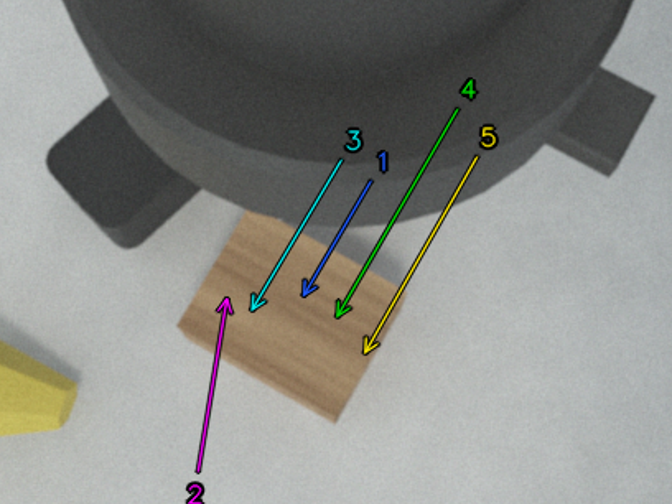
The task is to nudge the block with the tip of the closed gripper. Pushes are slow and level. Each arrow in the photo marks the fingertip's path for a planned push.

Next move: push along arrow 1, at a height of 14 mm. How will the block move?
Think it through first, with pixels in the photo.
The push goes from (370, 181) to (303, 294).
In the photo, it goes mostly down.
The center of mass is at (293, 316).
The push's line passes through the center of mass.
Pushing down, through the center of mass, slides it with almost no turn.
Answer: It slides along with almost no turn.
